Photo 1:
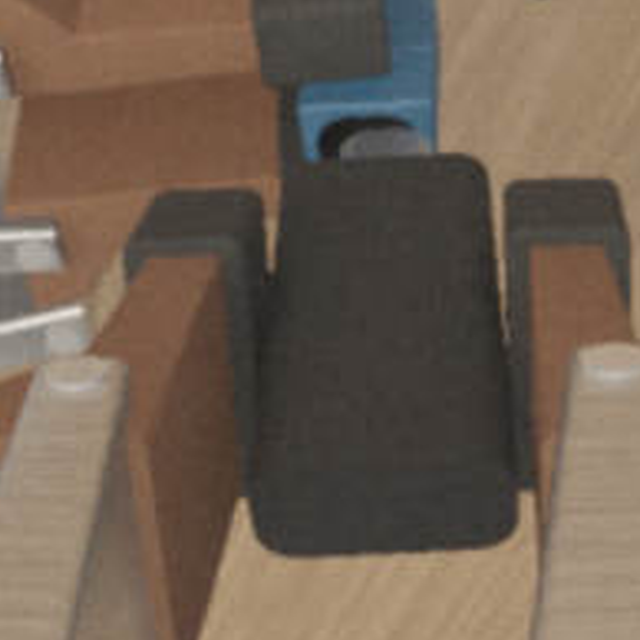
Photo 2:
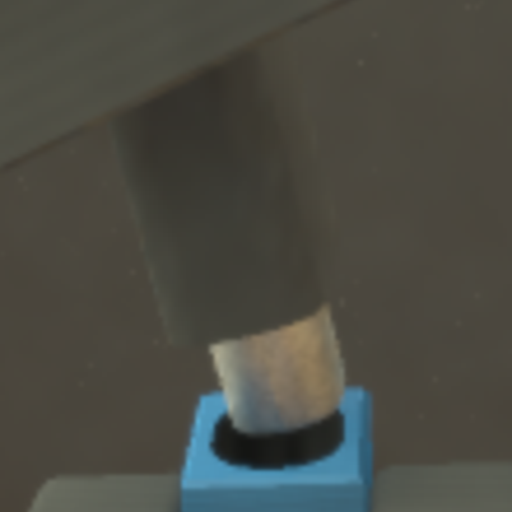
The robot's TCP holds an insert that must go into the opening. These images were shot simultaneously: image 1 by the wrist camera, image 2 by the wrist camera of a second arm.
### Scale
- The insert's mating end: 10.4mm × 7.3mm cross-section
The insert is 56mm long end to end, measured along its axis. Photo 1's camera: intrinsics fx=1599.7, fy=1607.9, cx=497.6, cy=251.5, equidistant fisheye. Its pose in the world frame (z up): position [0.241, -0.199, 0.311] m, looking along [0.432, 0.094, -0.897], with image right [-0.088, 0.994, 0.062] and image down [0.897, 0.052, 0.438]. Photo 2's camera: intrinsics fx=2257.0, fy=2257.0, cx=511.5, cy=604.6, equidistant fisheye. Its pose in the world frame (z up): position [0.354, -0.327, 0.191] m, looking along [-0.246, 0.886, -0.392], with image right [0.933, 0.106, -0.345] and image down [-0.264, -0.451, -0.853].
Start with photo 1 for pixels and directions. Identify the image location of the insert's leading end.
(386, 156)

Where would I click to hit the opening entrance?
(368, 145)

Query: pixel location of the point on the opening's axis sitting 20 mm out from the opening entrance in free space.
(359, 278)

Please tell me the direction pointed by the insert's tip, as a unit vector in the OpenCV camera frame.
[-0.05, -0.56, 0.83]

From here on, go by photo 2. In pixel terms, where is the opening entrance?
(278, 432)

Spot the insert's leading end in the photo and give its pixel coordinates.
(291, 404)

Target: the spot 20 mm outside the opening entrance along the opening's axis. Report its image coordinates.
(260, 130)

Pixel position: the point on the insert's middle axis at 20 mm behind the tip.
(211, 109)

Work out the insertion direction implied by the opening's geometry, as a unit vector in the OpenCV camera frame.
[0.02, 0.88, 0.47]

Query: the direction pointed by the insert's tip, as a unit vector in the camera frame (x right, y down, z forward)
[0.21, 0.88, 0.42]

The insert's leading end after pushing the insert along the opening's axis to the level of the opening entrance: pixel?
(292, 420)

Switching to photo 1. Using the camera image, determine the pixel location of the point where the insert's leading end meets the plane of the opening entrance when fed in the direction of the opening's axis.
(387, 149)

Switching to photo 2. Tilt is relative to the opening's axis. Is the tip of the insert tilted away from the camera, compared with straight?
No

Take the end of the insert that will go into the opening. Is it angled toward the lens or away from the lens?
Toward the lens

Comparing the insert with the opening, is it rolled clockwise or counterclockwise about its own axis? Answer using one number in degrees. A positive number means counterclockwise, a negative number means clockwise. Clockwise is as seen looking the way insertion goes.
-1

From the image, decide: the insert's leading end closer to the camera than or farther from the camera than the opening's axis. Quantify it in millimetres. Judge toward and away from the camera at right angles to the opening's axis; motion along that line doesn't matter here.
Farther, 1.9 mm

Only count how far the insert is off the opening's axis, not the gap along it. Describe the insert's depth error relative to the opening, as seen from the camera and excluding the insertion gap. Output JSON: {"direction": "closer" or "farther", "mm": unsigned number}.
{"direction": "farther", "mm": 1.9}

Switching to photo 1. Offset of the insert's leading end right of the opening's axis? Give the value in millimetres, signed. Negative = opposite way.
2.0
